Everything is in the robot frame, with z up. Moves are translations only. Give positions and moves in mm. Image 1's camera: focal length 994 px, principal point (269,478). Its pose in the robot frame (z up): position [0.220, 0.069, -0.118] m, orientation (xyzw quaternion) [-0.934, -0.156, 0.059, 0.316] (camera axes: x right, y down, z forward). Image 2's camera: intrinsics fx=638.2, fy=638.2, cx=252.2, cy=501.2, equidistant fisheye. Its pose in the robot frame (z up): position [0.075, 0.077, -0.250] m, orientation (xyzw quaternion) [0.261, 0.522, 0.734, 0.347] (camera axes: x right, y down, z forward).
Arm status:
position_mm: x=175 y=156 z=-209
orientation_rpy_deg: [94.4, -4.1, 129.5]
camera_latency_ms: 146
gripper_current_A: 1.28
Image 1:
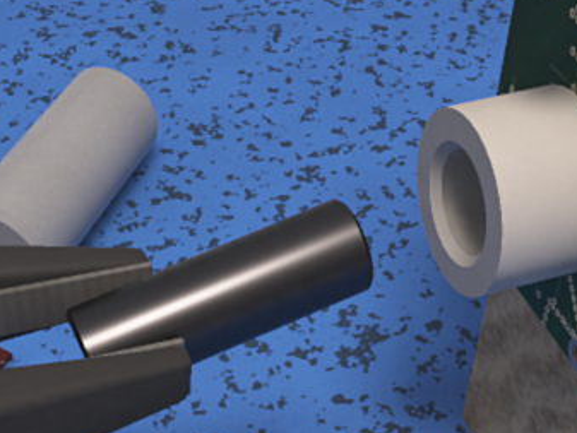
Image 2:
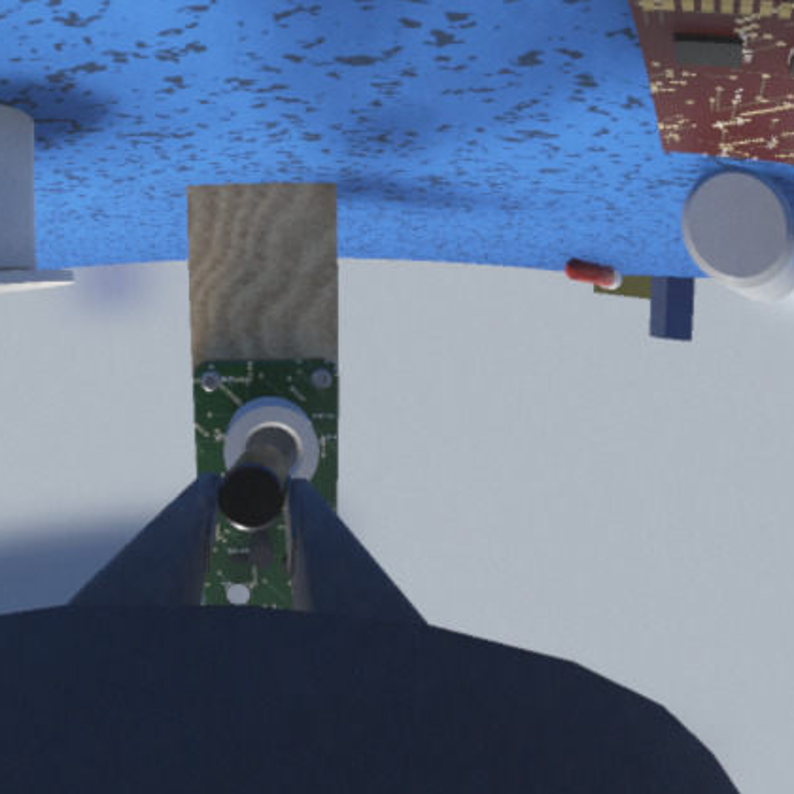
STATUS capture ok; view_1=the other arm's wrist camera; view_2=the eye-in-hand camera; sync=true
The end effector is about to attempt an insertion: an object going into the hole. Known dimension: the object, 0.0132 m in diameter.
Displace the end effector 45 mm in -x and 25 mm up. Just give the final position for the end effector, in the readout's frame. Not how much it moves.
x=130 y=156 z=-184

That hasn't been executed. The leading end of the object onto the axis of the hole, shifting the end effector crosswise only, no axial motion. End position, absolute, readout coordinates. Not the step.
x=173 y=158 z=-209
